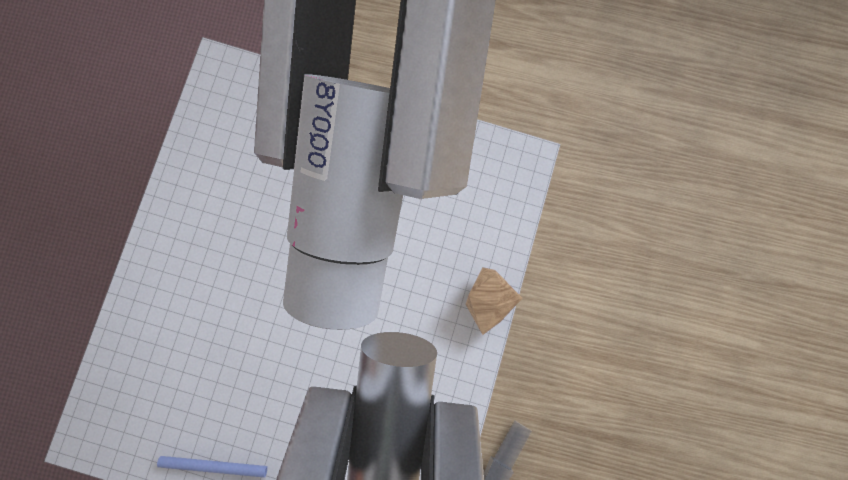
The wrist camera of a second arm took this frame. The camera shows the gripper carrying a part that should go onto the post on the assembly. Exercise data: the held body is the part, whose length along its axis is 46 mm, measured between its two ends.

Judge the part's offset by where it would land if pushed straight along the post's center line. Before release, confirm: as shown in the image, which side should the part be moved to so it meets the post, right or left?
Right
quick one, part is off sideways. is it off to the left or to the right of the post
to the left
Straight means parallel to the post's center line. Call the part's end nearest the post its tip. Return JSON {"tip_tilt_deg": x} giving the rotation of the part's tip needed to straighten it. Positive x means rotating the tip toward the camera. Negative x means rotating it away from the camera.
{"tip_tilt_deg": 3}
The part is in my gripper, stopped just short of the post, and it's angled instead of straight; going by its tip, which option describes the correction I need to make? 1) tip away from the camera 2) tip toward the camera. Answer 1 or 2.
2
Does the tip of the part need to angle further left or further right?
Further right
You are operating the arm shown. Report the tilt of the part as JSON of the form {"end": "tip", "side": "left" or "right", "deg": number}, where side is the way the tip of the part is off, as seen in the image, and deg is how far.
{"end": "tip", "side": "left", "deg": 3}
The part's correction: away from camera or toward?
Toward the camera.
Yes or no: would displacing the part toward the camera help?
Yes
